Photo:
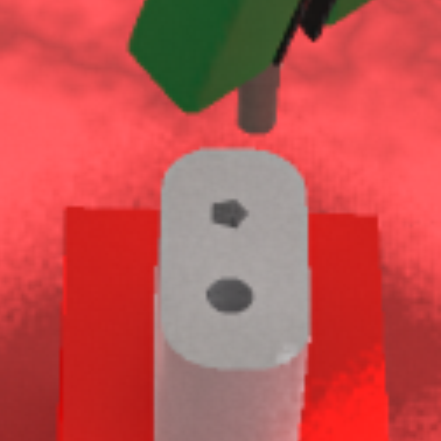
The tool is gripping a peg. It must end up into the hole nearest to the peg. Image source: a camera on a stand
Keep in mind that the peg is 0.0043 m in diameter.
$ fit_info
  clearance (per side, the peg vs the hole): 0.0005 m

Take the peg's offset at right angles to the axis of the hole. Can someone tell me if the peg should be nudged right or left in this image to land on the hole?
It should be nudged left.
